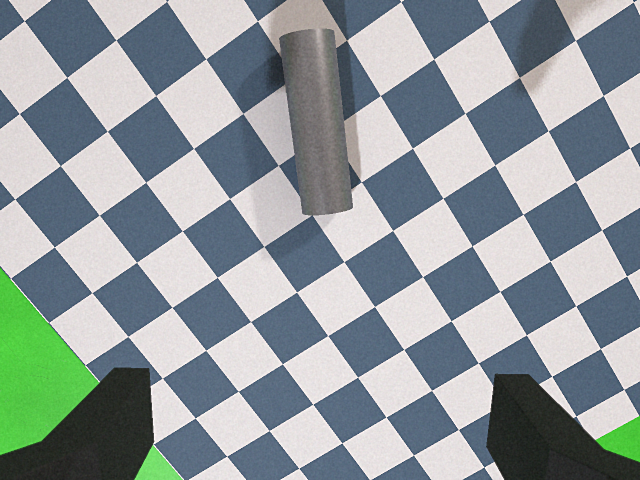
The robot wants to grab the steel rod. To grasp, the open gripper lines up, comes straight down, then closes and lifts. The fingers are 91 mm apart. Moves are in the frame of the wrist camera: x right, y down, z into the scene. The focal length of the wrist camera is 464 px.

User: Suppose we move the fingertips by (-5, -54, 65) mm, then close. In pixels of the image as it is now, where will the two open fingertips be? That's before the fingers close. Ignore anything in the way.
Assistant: (197, 216) and (420, 220)

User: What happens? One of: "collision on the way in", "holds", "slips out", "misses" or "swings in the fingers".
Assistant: misses

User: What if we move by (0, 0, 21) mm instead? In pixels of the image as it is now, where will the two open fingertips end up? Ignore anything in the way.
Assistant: (176, 382) and (465, 386)

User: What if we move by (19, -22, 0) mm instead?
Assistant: (223, 325) and (561, 331)

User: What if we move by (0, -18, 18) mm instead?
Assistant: (173, 325) and (469, 330)

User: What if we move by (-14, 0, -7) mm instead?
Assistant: (87, 415) and (445, 420)

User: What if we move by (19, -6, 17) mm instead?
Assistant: (233, 367) and (530, 372)

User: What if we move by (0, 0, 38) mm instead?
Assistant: (192, 367) and (451, 371)

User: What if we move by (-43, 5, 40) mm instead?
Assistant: (71, 379) and (327, 383)

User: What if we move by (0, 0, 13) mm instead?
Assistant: (167, 391) and (474, 396)
